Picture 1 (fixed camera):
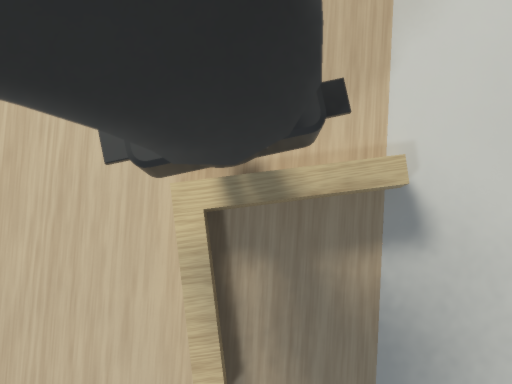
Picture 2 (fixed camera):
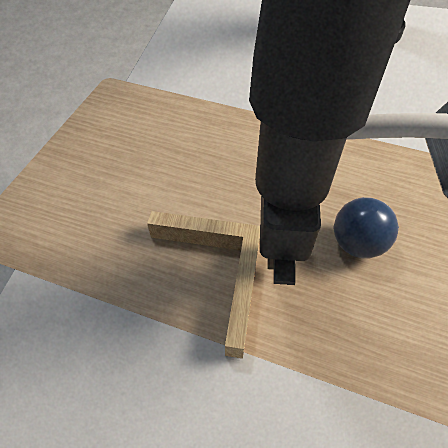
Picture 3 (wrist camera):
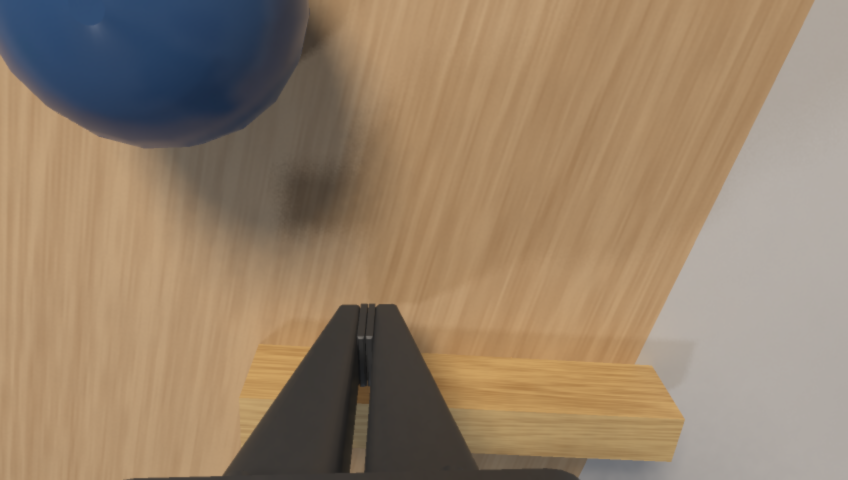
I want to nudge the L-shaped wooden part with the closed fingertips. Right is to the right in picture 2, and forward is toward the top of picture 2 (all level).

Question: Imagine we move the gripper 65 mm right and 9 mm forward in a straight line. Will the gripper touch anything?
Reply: Yes
